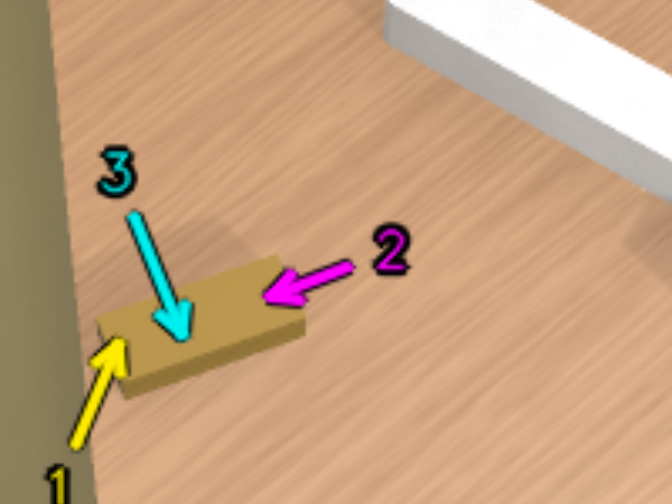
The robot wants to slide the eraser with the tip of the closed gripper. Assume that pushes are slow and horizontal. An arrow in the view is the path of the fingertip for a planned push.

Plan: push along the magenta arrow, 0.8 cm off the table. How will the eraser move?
It slides along with almost no turn.
